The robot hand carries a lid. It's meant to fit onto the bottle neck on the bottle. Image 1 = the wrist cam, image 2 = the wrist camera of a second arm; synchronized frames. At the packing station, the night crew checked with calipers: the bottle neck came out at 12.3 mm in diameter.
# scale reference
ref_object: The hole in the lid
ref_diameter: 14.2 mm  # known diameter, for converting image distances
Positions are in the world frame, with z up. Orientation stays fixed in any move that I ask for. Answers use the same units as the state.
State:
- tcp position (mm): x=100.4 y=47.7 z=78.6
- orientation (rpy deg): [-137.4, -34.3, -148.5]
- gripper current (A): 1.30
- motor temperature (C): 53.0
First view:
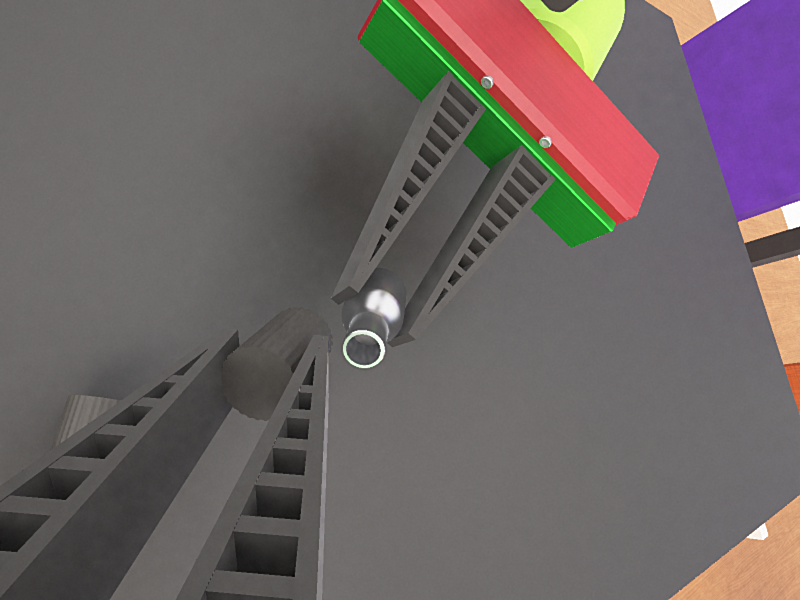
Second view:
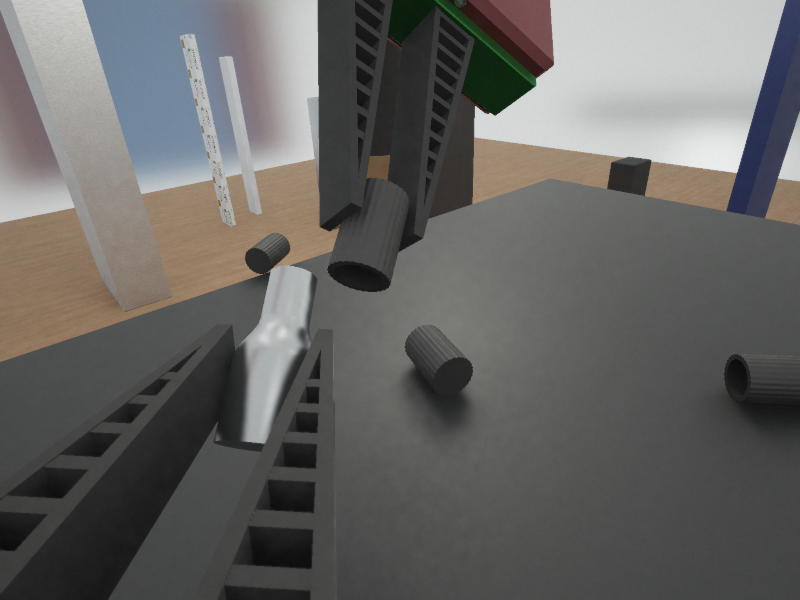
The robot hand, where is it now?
x=100.4 y=47.7 z=78.6
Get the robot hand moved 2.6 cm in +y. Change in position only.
x=0.0 y=26.0 z=0.0
